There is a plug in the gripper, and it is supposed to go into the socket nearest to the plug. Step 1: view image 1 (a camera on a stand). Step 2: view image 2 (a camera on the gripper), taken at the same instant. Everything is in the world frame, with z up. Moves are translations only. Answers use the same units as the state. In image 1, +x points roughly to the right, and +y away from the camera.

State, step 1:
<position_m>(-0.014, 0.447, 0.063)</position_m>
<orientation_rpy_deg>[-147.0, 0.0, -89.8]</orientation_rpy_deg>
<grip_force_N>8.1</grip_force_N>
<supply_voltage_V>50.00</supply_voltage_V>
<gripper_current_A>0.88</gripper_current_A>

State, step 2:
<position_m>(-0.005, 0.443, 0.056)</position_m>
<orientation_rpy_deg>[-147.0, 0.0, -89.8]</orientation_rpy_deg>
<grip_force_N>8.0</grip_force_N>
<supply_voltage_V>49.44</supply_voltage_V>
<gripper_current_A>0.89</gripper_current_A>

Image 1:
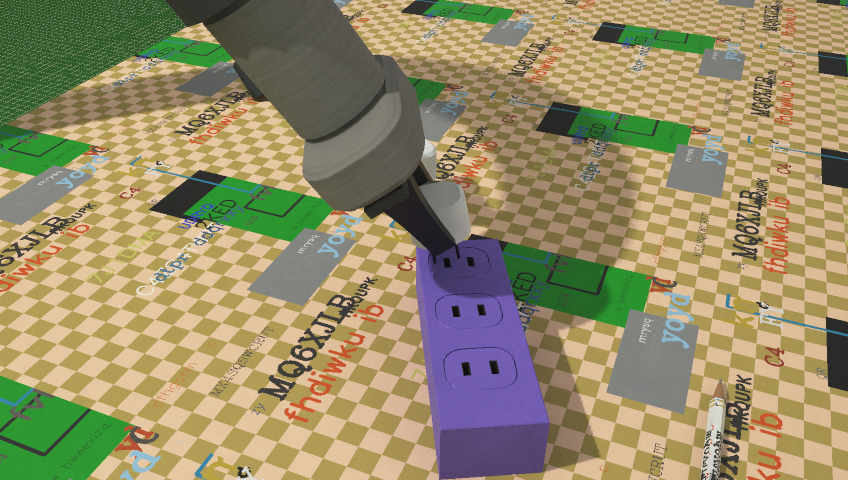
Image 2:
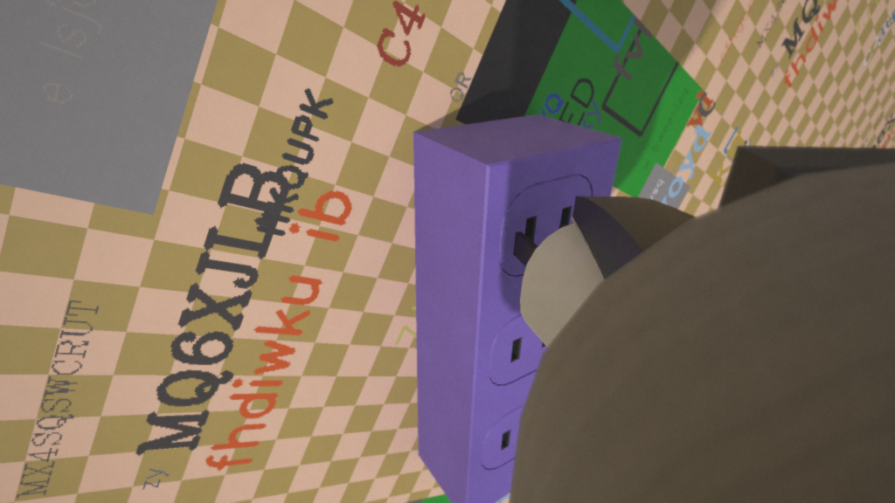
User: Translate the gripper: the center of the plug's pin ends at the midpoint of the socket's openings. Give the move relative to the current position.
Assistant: (0.007, 0.000, -0.004)

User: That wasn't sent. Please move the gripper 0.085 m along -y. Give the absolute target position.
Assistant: (-0.005, 0.358, 0.056)

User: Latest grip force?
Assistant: 8.0 N
